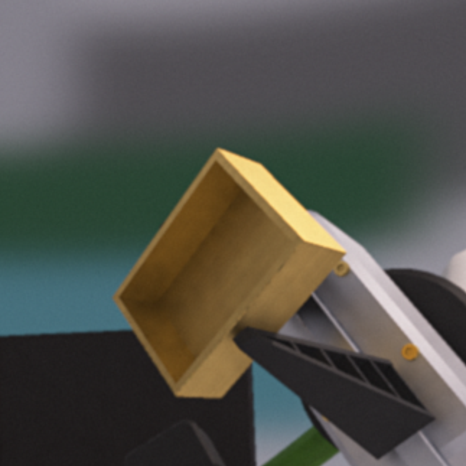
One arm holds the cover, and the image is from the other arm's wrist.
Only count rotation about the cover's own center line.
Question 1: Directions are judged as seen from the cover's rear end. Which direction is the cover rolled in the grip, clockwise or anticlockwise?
clockwise
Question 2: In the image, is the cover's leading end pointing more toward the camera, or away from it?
toward
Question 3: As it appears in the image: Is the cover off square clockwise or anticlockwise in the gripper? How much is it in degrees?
4° anticlockwise
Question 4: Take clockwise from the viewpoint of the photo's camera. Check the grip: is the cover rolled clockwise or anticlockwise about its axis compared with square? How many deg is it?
4° anticlockwise
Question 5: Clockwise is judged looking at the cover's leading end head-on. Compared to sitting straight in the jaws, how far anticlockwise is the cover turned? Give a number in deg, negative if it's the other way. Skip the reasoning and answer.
4
